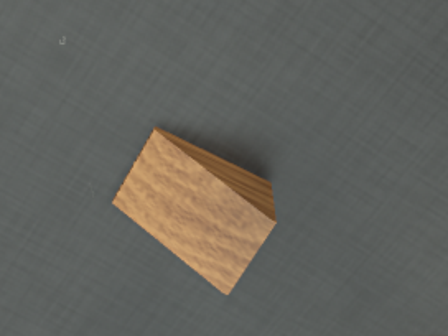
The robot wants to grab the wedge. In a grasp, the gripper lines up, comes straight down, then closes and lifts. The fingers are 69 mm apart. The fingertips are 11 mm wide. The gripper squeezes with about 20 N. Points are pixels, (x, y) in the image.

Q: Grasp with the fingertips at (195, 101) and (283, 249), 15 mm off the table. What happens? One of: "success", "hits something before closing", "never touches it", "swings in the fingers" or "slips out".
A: slips out
